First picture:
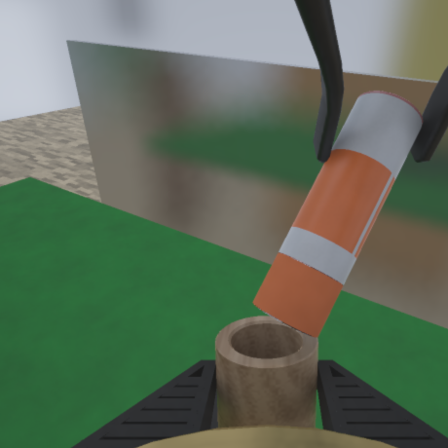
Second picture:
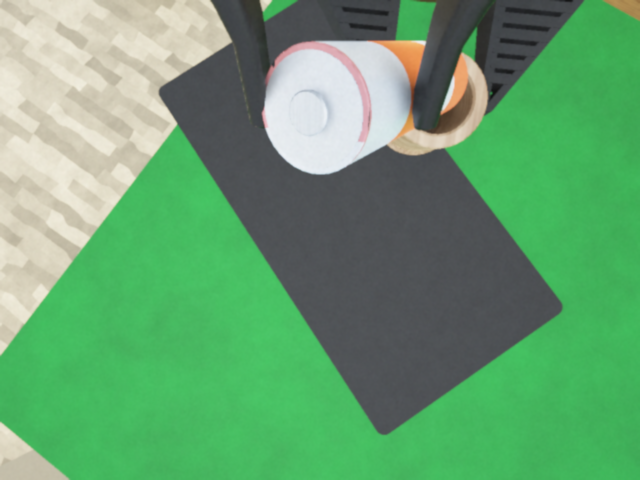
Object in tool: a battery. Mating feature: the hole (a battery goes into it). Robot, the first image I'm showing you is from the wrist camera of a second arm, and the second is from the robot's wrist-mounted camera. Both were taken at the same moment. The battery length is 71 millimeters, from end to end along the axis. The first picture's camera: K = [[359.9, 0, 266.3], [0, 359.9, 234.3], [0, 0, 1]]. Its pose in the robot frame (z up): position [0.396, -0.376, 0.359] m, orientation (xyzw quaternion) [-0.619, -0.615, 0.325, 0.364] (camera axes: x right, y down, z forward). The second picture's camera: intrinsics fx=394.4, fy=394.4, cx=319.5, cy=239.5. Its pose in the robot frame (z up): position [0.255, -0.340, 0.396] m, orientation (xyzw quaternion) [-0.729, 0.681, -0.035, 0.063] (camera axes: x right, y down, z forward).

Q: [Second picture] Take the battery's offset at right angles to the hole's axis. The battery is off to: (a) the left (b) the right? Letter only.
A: a

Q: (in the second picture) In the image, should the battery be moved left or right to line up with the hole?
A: Right
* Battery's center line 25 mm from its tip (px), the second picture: (403,87)

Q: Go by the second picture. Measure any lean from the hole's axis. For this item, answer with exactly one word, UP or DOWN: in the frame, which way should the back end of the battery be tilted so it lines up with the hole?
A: UP

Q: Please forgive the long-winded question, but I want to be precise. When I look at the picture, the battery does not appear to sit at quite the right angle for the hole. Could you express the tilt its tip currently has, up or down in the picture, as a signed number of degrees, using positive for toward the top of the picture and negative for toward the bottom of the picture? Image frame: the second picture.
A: +13.5°
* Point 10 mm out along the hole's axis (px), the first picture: (266,306)
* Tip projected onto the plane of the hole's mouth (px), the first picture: (284,344)

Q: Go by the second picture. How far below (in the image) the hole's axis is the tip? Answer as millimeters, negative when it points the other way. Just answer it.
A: -4.5
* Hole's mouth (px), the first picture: (266,337)
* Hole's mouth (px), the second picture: (439,99)

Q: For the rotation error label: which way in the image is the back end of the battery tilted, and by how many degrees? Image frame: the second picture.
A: Left, 29.0°

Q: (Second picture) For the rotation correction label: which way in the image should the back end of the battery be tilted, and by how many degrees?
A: Right, 29.0°
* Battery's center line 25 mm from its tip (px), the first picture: (323,243)
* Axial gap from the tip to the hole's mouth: 7.7 mm
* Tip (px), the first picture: (284,320)
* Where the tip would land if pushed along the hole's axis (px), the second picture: (425,84)
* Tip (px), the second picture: (431,79)

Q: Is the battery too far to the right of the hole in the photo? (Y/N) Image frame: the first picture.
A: Y

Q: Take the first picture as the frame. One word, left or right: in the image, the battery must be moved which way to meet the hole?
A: left

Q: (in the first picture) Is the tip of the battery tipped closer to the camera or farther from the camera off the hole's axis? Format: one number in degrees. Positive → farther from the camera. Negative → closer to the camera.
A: -19.1
